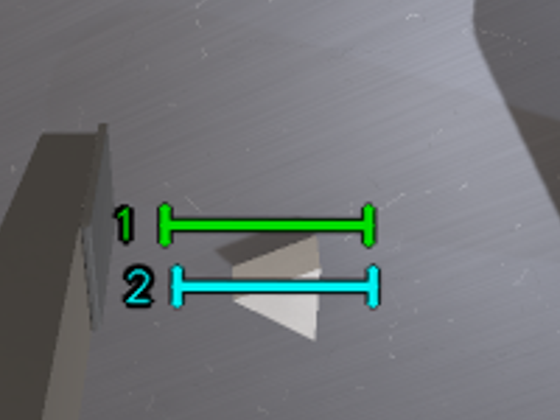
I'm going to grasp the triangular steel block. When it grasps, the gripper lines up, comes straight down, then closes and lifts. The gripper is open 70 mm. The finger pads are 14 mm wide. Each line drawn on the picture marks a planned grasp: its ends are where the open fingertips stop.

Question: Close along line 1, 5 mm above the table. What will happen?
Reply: The fingers miss it, and close on air.
